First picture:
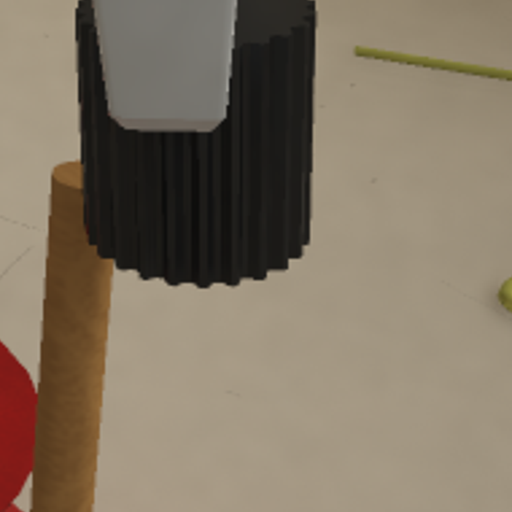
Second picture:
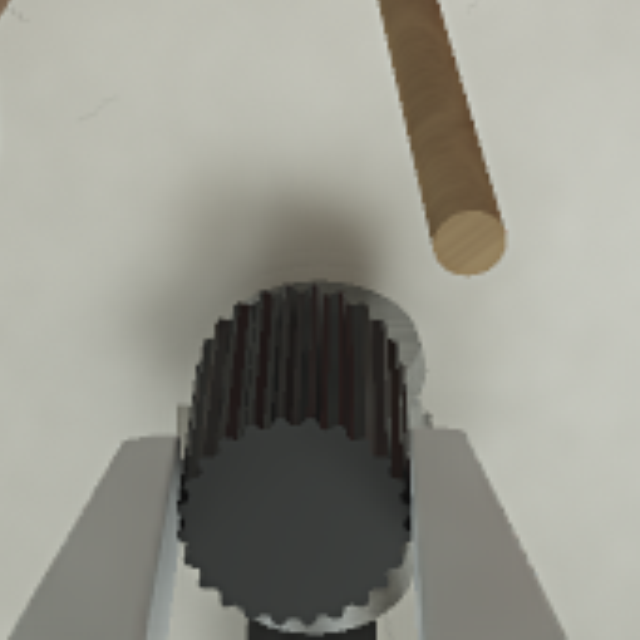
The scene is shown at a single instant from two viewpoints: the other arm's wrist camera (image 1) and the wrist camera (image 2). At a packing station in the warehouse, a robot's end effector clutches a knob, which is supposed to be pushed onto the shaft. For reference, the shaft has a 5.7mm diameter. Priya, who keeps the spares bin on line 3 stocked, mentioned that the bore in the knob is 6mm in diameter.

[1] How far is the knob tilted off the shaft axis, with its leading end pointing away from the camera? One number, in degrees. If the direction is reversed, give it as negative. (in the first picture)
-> +4.5
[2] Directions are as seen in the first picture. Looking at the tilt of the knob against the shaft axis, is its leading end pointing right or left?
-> Right
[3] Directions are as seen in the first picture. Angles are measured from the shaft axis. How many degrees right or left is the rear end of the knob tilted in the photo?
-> 5.6° left.
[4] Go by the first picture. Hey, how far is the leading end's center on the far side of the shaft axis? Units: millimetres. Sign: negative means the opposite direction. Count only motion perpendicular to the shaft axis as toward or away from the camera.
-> -13.5
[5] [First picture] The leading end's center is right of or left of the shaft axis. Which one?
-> Right
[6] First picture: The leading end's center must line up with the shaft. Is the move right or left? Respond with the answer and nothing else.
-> Left
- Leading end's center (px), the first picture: (194, 227)
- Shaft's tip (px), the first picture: (86, 174)
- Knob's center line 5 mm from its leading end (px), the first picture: (194, 166)
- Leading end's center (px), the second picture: (300, 379)
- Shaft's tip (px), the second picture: (470, 243)
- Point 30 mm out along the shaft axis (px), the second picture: (541, 521)
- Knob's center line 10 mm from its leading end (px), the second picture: (297, 458)
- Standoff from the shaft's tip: 2.9 mm
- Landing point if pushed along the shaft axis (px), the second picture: (298, 355)
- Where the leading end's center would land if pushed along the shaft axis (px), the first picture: (191, 263)
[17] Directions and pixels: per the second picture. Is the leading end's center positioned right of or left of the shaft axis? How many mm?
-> 14.4 mm left
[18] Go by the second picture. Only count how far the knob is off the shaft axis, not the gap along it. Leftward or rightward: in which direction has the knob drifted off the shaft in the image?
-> Leftward
